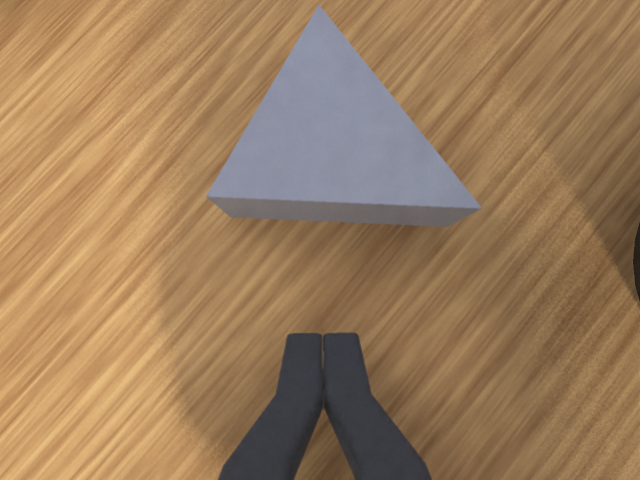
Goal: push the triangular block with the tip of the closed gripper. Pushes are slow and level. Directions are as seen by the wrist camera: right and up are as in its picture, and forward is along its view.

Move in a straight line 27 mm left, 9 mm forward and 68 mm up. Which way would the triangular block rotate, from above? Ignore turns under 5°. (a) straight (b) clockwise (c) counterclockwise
b
